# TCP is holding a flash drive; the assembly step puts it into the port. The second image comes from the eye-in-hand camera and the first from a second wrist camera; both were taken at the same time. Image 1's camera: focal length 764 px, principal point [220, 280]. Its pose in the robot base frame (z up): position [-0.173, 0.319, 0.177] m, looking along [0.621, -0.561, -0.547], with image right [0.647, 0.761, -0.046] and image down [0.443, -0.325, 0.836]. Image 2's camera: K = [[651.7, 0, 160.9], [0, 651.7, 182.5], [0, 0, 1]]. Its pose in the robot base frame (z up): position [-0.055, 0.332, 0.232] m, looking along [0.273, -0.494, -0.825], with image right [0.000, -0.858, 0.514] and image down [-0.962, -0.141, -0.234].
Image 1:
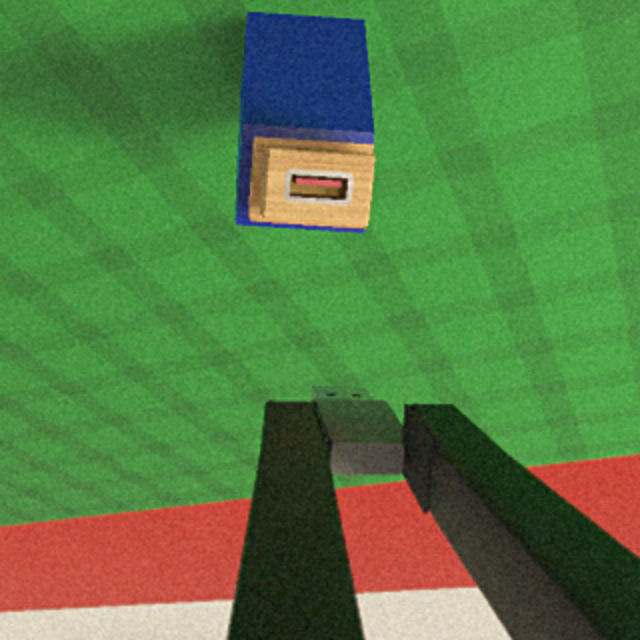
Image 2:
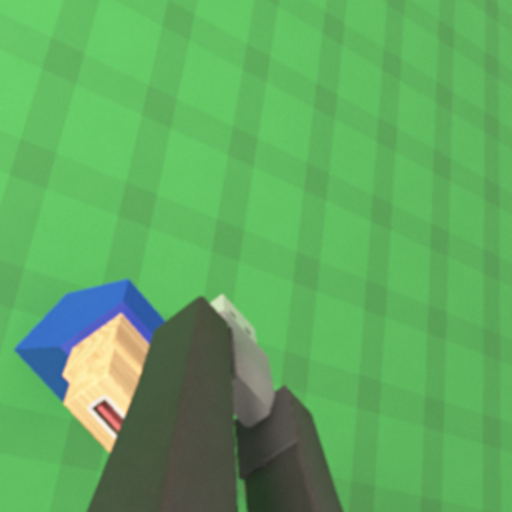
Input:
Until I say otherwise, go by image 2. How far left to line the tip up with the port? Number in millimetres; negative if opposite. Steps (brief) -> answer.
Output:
Tip at [231, 316], port at [113, 419]
Gap along the axis ≈ 5.7 mm
Pushed straight in, it lands at [230, 305]
Its miss has a component of 106.4 px right
Scale that way ≈ 3.97 px/mm
Offset = 106.4 / 3.97 = 26.8 mm
Answer: 26.8
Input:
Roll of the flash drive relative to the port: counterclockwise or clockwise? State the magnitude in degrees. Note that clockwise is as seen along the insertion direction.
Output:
counterclockwise, 3°
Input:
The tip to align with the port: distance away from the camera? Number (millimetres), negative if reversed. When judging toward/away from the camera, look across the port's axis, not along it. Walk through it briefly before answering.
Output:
Tip at [231, 316], port at [113, 419]
Gap along the axis ≈ 5.7 mm
Pushed straight in, it lands at [230, 305]
Its miss has a component of 125.3 px towards the camera
Scale that way ≈ 3.5 px/mm
Offset = 125.3 / 3.5 = 35.8 mm
Answer: 35.8
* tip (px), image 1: [338, 396]
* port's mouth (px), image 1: [318, 187]
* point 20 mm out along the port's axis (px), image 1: [332, 194]
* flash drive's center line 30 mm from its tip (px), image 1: [364, 453]
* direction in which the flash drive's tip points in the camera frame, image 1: [0.00, -0.19, 0.98]
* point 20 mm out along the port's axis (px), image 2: [101, 473]
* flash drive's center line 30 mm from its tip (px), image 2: [238, 390]
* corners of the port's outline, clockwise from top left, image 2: [91, 408], [105, 398], [135, 431], [121, 440]
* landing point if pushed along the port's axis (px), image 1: [334, 387]
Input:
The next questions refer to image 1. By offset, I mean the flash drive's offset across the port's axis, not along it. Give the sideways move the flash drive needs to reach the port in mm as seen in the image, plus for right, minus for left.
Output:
-4.7 mm
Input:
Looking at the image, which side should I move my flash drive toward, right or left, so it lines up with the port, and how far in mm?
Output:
Left, 4.7 mm
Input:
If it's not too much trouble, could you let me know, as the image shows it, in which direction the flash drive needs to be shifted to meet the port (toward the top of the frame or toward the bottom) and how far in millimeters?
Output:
Toward the top of the frame, 44.5 mm
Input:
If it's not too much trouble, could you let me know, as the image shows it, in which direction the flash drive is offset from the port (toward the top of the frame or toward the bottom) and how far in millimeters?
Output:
Toward the bottom of the frame, 44.5 mm
